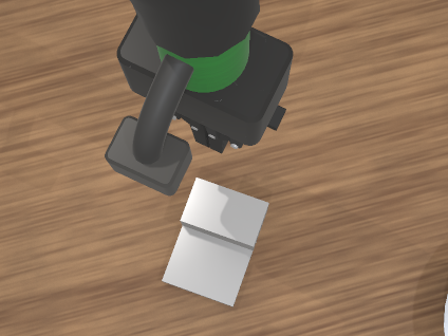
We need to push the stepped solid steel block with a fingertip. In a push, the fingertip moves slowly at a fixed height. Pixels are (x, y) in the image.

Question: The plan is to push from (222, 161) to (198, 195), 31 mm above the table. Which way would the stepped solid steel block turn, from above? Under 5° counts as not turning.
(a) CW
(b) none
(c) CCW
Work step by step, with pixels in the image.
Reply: In the image, it goes mostly down.
The center of mass is at (220, 229).
The push's line passes left of the center of mass.
Pushing down, left of the center of mass, turns it counterclockwise.
Answer: c
